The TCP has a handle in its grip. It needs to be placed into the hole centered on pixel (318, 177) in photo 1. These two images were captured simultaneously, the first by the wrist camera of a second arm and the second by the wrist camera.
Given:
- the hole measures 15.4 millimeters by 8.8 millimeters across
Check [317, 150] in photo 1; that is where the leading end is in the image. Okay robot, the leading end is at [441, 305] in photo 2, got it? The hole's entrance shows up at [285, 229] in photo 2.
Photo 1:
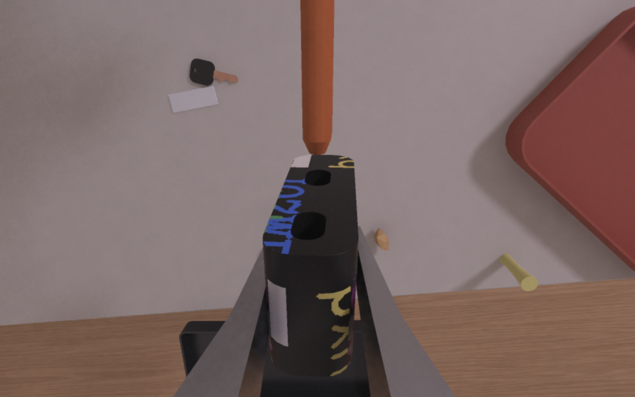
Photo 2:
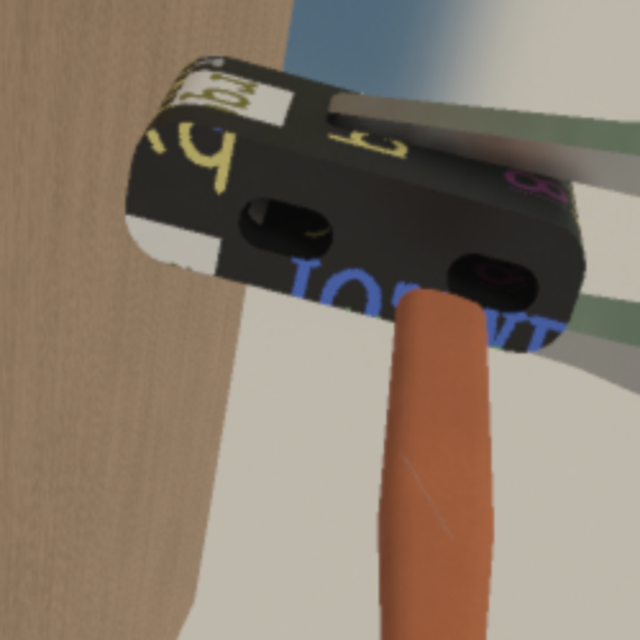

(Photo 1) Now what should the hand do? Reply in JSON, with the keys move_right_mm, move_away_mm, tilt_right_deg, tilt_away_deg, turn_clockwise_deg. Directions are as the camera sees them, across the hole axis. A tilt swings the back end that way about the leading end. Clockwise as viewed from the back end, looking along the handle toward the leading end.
{"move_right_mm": 0.1, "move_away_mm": 25.8, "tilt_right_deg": 0, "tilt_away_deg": 0, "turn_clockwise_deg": 0}
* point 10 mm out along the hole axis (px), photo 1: [318, 149]
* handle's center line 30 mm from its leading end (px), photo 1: [317, 24]
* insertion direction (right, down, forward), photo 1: [0.00, 0.91, 0.41]
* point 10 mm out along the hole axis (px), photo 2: [279, 253]
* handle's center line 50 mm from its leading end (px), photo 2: [437, 473]
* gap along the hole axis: 17.7 mm
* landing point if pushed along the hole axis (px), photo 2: [443, 260]
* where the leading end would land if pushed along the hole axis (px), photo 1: [317, 210]
